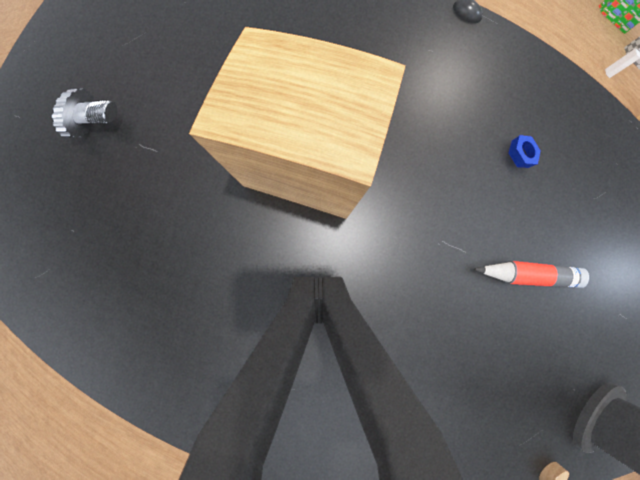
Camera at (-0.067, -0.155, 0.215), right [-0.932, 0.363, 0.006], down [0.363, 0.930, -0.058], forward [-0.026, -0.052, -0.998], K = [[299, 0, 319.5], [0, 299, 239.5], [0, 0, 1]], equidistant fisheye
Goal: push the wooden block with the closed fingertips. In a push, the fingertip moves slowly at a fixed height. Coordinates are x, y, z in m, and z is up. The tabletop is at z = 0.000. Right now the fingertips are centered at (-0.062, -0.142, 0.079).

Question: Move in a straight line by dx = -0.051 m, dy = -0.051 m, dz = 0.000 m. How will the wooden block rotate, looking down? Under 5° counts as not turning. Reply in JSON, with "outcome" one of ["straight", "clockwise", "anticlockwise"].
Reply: {"outcome": "anticlockwise"}

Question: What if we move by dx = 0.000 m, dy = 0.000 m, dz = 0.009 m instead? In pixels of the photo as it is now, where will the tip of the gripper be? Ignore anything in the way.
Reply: (318, 291)

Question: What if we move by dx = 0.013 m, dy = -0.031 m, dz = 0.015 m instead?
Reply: (261, 233)

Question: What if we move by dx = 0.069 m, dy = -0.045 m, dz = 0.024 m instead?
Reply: (132, 249)

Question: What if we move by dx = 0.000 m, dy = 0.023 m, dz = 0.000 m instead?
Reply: (336, 334)

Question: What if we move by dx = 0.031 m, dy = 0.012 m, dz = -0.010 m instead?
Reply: (270, 329)

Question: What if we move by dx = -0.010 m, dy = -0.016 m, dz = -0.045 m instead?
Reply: (324, 250)

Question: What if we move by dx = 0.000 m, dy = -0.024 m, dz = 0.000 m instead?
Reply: (299, 240)

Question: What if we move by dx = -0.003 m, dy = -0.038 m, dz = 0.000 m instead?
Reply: (294, 210)
